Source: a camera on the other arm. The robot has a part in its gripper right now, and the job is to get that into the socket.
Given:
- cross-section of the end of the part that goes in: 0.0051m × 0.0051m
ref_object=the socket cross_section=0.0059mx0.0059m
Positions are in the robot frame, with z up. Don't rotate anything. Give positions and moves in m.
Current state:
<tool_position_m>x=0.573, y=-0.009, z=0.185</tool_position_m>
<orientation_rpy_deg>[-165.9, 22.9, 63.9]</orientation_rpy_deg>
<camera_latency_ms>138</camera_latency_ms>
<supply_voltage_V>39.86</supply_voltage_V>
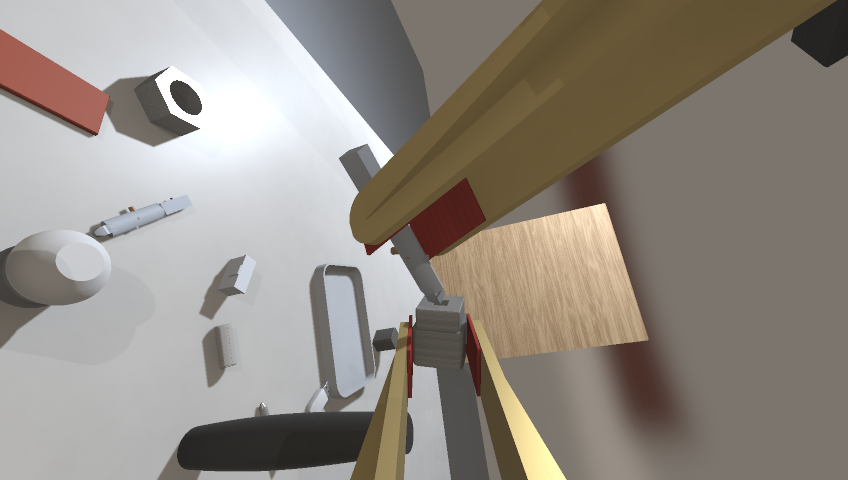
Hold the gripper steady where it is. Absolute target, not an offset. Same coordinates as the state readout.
x=0.573, y=-0.009, z=0.185
